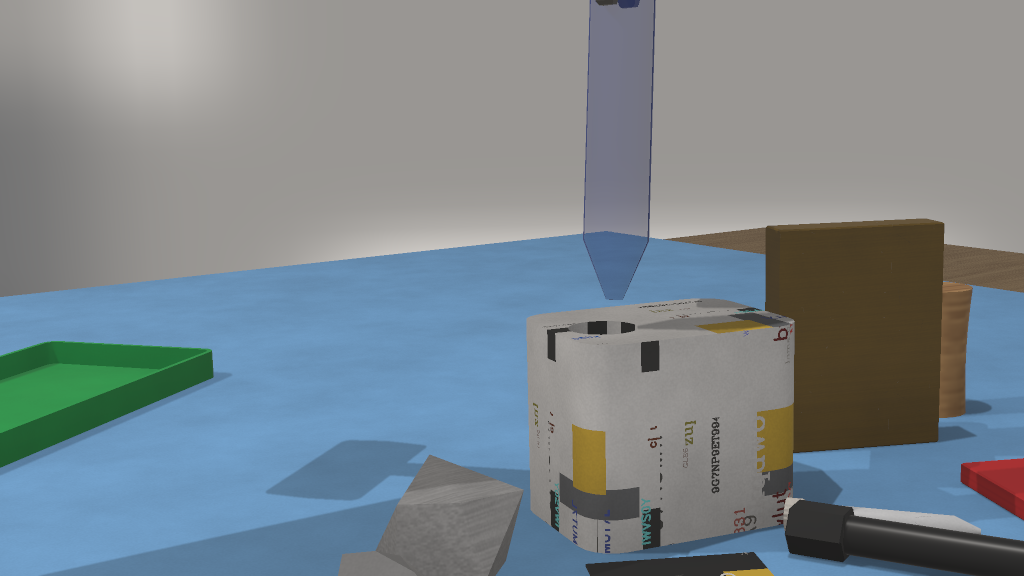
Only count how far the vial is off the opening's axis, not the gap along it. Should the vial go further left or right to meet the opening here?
left
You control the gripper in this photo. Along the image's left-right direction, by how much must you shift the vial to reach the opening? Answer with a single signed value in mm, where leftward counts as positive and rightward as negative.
+3.8 mm
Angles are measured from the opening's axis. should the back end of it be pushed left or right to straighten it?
left
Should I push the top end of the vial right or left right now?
Left
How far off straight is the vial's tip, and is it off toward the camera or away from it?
10°, toward the camera
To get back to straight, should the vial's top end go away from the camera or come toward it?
Toward
